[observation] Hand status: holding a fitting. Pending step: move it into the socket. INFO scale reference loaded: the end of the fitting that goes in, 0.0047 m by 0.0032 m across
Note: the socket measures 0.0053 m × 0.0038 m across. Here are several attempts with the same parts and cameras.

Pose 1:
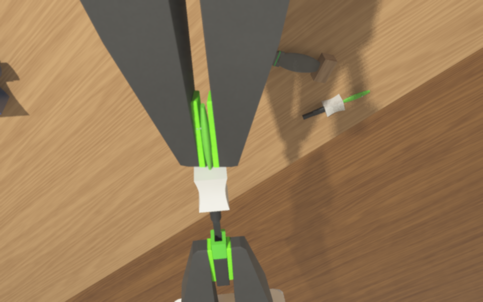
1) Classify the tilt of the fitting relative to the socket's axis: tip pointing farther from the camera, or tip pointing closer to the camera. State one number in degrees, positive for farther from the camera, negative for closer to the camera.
0
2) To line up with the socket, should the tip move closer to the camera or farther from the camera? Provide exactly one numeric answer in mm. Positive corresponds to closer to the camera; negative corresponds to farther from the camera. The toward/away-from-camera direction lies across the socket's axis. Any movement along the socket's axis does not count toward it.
+0.3
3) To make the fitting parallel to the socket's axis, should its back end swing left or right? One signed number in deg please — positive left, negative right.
0

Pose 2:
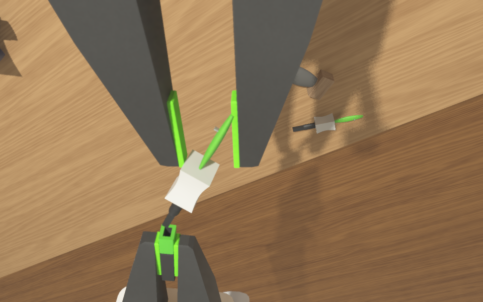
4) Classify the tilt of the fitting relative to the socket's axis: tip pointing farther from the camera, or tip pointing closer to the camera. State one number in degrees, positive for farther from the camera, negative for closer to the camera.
+5
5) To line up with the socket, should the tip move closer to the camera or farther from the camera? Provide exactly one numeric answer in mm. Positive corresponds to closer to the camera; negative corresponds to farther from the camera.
+0.1
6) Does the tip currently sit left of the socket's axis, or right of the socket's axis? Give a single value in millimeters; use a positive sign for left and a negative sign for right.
+0.3
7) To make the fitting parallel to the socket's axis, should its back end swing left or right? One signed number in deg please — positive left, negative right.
+19

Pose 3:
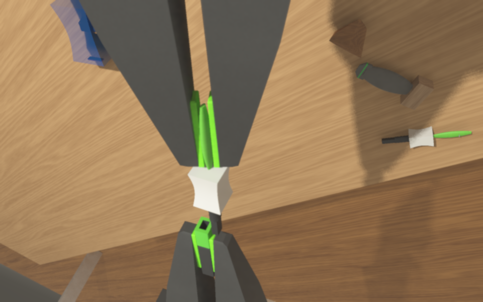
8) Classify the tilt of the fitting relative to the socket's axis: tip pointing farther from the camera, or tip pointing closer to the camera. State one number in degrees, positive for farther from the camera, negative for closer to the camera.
0
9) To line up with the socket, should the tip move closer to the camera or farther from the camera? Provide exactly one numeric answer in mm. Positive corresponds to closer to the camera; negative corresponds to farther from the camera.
-4.9
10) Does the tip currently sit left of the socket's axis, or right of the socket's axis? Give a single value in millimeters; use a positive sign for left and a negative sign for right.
-5.8
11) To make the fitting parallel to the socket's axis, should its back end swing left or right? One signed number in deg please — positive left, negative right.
0

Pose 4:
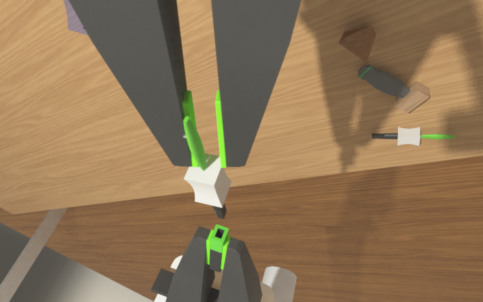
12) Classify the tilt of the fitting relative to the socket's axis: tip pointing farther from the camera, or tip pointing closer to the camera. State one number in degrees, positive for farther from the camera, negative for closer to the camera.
+5
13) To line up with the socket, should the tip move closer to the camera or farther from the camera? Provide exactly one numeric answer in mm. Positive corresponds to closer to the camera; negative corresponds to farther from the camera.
+3.1
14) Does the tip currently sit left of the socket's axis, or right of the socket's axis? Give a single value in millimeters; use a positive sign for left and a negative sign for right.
-0.7
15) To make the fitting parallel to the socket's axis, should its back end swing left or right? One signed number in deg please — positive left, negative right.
-11

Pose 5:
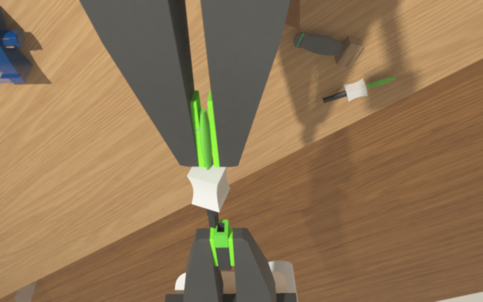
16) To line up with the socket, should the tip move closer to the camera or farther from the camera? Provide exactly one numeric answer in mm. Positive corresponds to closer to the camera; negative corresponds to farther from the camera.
-0.3
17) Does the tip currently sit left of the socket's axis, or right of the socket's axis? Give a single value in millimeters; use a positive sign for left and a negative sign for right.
+3.1
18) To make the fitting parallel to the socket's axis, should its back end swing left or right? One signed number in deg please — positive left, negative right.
+2

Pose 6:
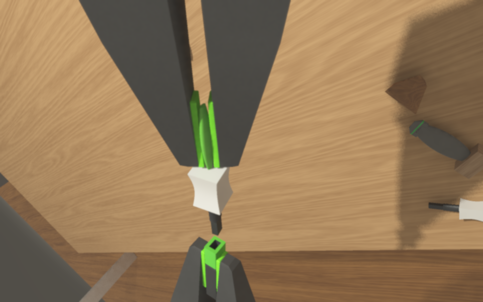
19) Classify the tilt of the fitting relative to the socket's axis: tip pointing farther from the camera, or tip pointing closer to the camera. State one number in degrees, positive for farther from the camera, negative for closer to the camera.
+5
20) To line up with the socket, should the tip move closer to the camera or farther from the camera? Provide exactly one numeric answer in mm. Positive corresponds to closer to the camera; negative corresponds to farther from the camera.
+0.6
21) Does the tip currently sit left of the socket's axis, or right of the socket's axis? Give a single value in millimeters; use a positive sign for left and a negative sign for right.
-1.2
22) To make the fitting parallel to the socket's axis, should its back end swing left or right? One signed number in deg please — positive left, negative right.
-3

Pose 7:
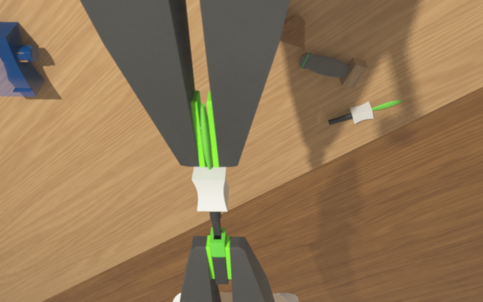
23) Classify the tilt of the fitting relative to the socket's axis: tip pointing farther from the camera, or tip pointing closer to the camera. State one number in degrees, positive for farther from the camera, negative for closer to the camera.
0
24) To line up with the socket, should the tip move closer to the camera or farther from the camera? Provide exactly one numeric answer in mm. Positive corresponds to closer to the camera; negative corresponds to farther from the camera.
0.0
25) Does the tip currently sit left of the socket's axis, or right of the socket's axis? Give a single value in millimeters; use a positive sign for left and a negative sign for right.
0.0
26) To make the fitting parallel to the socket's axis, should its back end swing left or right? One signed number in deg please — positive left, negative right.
0
